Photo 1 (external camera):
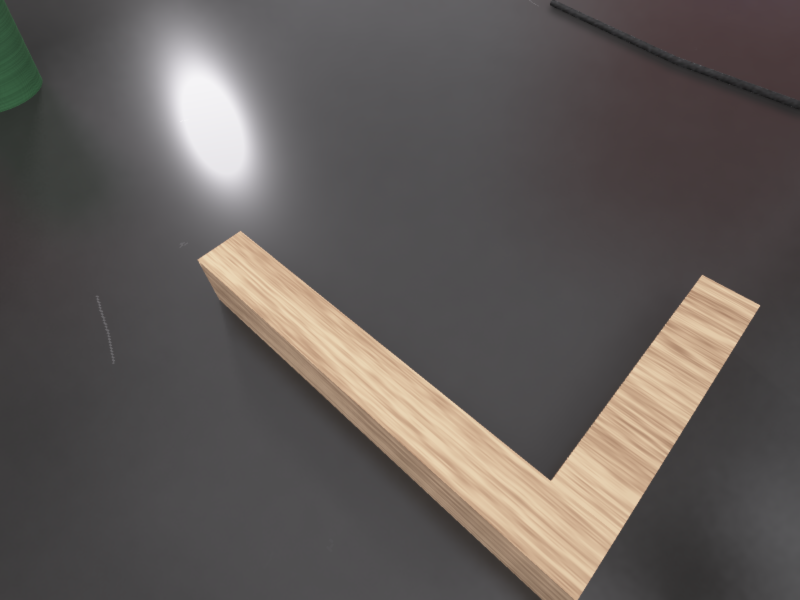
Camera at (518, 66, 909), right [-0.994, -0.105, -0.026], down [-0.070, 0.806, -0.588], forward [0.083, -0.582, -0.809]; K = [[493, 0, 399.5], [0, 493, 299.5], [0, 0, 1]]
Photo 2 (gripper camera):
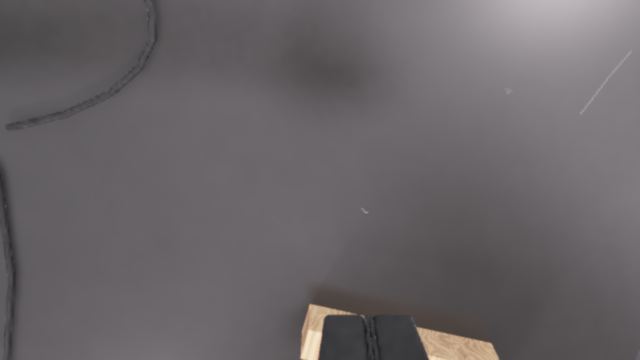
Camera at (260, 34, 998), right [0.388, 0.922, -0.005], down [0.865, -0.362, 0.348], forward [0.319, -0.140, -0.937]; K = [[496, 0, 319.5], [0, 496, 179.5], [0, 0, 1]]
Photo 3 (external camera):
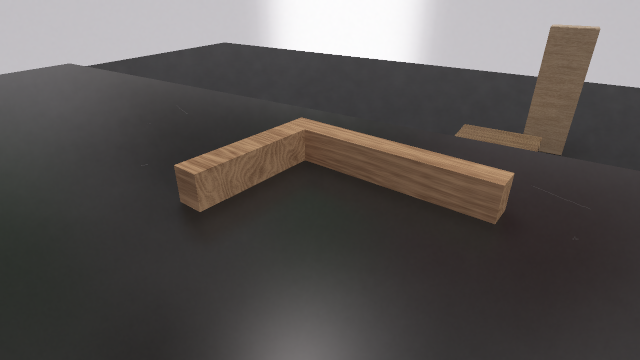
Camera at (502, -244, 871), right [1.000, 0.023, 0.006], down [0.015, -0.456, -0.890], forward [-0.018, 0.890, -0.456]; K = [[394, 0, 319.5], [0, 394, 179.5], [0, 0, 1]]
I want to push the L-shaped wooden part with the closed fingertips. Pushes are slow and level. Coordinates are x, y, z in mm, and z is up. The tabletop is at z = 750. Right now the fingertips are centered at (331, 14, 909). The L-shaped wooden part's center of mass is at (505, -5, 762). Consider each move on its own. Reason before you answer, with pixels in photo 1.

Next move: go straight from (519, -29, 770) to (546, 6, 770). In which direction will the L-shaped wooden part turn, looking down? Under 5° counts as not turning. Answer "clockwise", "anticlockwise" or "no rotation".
Center of mass: (473, 393)
Path: (436, 314) to (341, 404)
Looking along the push, its line passes 26 mm right of the center of mass.
Pushing on the right turns it counterclockwise.
Answer: anticlockwise

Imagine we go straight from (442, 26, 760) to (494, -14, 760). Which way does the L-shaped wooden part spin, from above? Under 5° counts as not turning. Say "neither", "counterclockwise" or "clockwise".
Center of mass: (473, 393)
Path: (700, 517) to (506, 375)
Looking along the push, its line passes 14 mm right of the center of mass.
Pushing on the right turns it counterclockwise.
Answer: counterclockwise

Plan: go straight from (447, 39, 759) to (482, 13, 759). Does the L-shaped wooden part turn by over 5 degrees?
Center of mass: (473, 393)
Path: (690, 569) to (549, 458)
The line of the push goes through the center of mass.
That leaves almost no lever to turn it.
Answer: No

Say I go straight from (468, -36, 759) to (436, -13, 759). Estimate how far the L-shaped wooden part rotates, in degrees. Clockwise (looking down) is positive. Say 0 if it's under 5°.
Center of mass: (473, 393)
Path: (579, 326) to (688, 391)
Looking along the push, its line passes 47 mm left of the center of mass.
Pushing on the left turns it clockwise.
Answer: 12

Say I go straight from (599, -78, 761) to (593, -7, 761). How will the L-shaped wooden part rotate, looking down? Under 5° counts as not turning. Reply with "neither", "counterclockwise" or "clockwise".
Center of mass: (473, 393)
Path: (255, 218) to (215, 366)
Looking along the push, its line passes 87 mm right of the center of mass.
Pushing on the right turns it counterclockwise.
Answer: counterclockwise
